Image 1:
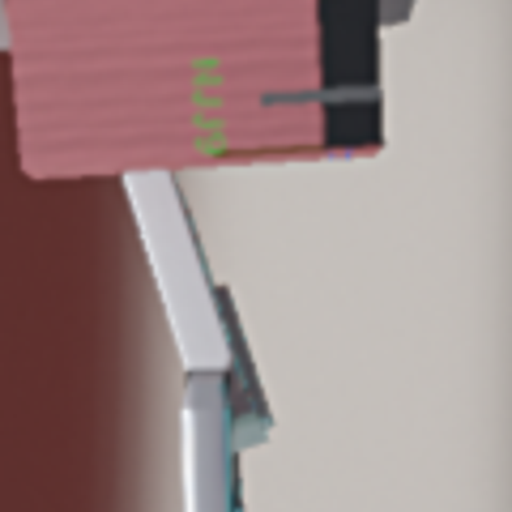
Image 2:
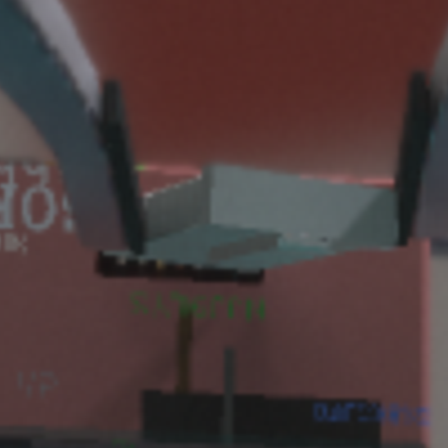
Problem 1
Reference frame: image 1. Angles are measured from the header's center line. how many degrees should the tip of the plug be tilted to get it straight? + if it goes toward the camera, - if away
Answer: +26°
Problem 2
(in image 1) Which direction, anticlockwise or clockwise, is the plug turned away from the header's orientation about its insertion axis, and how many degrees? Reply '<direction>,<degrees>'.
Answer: anticlockwise,3
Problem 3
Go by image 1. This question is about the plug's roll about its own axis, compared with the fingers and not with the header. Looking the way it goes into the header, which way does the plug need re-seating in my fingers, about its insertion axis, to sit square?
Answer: Counterclockwise
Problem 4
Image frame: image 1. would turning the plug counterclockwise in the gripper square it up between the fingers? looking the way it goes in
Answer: yes
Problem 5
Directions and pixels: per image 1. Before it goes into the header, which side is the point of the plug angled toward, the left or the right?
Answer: It's angled toward the left.
